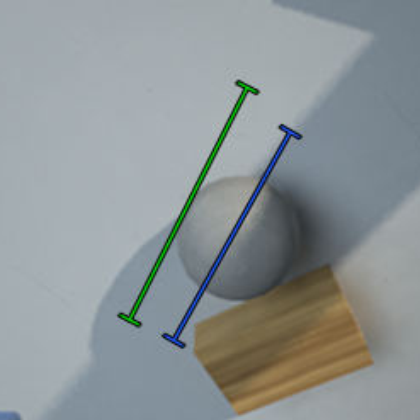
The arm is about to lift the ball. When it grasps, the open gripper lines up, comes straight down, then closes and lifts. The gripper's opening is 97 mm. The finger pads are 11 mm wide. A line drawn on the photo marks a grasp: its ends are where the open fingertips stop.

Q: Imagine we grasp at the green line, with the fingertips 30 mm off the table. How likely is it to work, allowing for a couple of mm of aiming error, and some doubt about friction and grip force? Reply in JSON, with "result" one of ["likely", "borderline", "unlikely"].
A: {"result": "unlikely"}
